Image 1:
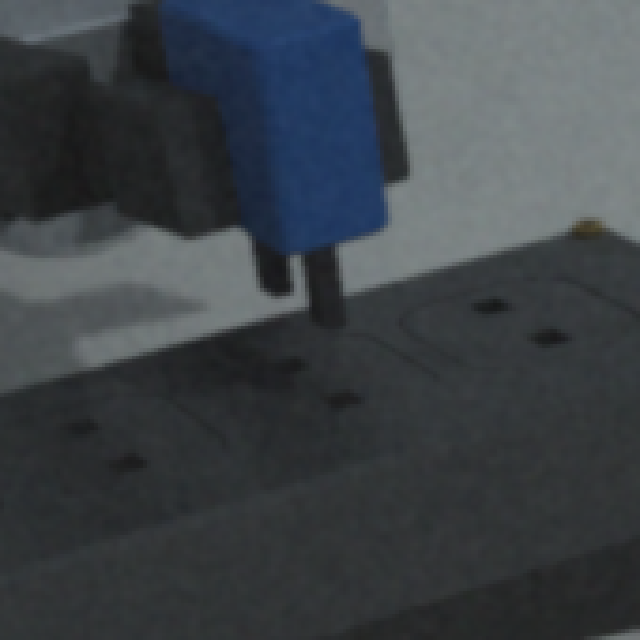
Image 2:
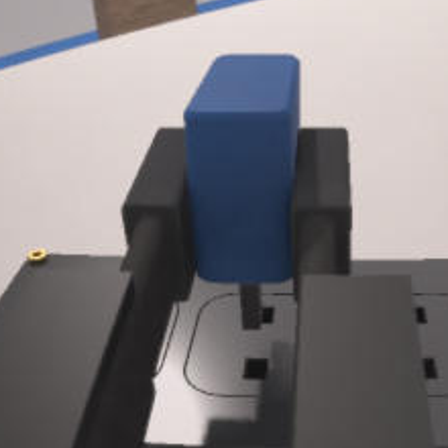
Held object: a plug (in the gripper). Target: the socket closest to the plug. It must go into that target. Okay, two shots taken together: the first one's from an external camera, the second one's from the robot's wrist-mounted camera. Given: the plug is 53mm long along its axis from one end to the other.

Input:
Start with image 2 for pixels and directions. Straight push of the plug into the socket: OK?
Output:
Yes. It's lined up and straight, so guide it straight in.
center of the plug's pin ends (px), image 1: (302, 308)
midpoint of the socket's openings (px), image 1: (315, 381)
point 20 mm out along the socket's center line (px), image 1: (298, 271)
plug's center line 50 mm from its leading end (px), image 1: (258, 23)
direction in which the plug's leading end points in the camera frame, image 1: [0.15, 0.91, 0.38]
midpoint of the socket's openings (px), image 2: (259, 340)
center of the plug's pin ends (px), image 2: (257, 296)
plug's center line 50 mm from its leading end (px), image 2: (248, 91)
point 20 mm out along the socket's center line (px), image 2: (255, 271)
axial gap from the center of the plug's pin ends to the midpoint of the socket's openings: 13.3 mm
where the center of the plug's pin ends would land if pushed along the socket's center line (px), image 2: (259, 341)
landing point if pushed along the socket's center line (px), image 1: (314, 381)
